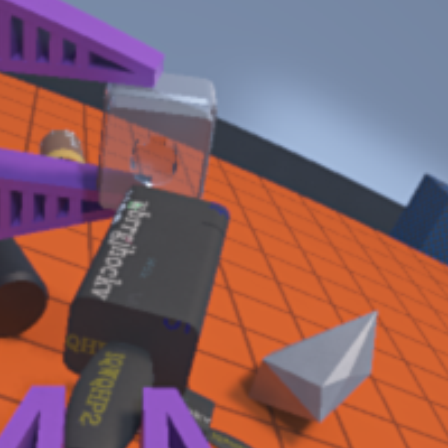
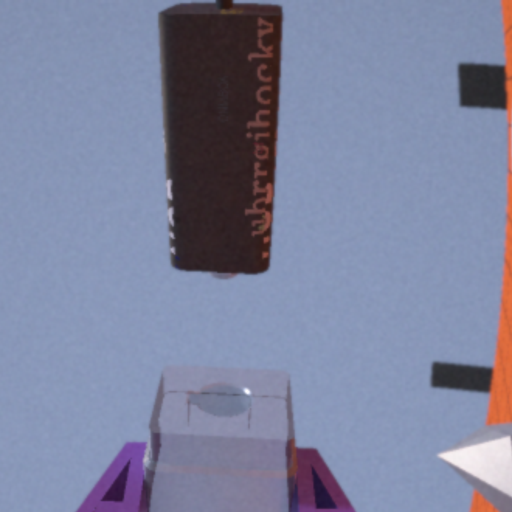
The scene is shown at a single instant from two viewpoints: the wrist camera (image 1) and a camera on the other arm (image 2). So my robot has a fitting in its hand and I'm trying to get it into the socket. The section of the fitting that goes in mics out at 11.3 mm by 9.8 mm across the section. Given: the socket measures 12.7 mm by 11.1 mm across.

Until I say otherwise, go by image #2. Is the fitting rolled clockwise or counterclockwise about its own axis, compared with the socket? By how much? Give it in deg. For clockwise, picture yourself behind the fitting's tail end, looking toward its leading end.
Clockwise, 2°
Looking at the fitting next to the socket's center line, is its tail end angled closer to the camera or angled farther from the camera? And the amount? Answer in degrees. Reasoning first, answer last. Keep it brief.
If it were straight, the fitting would be seen about 68° from end-on
It's seen about 59° from end-on
Its tail end leans 68 - 59 = 9° closer to the camera, so its leading end points farther from the camera
Final answer: Closer, 9°
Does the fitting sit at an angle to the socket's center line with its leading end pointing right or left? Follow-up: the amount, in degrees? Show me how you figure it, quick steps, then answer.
Leading end at x=223, y=270
30 mm back along its center line: x=224, y=116
If it were straight, that would be at x=227, y=111
The difference has a component of 2.9 px left
At about 6.15 px/mm, that's 2.9 / 6.15 = 0.5 mm
Its tail end leans asin(0.5 / 30) = 1° that way, so its leading end points right
Final answer: Right, 1°
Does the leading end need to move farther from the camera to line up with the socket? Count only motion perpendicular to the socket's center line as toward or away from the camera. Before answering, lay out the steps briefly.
Image #2: leading end at x=223, y=270, socket at x=224, y=398
Image #1: leading end at x=178, y=215, socket at x=154, y=164
Let g be the gap along the axis, d the offset away from image #2's camera, and s the offset to the right in image #2
s ≈ -0.9 mm
In image #2 it looks 24.0 mm out along the axis: 0.82 g + 0.57 d = 24.0
In image #1 it looks 5.7 mm across the axis (right is positive): 1.0 d - 0.05 s = 5.7
Solving: g = 25.3 mm, d = 5.7 mm
Final answer: No
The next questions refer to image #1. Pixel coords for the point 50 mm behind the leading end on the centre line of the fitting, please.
x=126, y=355
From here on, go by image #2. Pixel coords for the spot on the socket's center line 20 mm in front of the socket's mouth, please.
x=227, y=308
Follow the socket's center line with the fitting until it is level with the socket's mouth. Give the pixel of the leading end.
x=220, y=383
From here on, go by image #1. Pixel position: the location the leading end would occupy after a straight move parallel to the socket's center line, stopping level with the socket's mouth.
x=178, y=163
